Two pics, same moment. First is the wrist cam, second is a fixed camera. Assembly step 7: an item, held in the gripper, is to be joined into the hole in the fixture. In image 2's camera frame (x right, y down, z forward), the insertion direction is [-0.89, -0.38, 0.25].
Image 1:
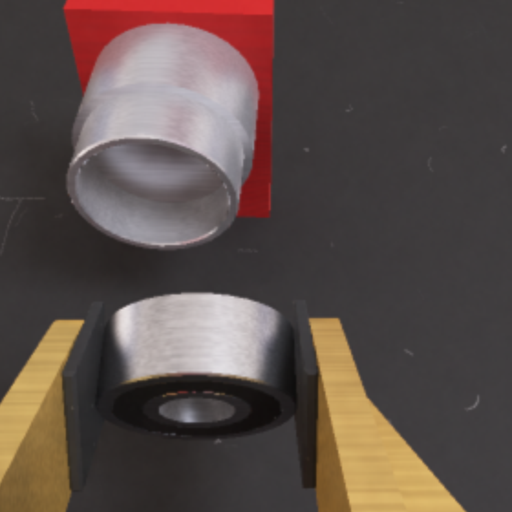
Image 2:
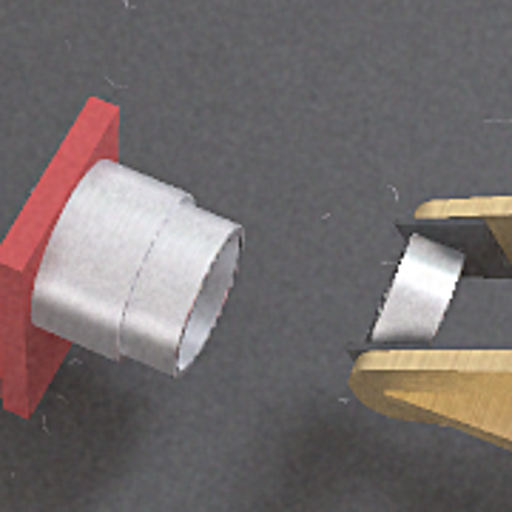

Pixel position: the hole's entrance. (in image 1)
(152, 198)

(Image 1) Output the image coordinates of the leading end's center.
(199, 335)

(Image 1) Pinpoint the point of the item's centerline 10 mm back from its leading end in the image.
(197, 396)

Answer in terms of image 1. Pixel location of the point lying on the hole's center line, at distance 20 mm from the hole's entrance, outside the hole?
(134, 279)

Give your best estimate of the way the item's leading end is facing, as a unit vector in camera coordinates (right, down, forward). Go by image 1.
[-0.01, -0.78, 0.63]

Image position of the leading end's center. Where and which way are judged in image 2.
(384, 299)

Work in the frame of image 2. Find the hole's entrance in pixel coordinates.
(210, 302)

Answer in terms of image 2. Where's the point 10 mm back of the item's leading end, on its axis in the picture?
(428, 317)

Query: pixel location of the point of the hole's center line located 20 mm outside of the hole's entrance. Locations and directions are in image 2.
(294, 338)

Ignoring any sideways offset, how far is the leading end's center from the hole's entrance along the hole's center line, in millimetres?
34.2 mm

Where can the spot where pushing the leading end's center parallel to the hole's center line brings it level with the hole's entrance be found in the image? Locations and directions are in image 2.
(239, 238)

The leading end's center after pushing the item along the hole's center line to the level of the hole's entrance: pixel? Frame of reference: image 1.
(220, 182)

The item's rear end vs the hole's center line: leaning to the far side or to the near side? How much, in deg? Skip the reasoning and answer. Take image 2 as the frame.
far side, 8 degrees

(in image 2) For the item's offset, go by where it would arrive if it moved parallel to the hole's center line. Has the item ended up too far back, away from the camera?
Yes

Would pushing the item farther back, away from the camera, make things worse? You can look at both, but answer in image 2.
Yes

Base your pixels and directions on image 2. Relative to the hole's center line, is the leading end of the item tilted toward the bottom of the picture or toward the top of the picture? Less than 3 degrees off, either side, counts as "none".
none
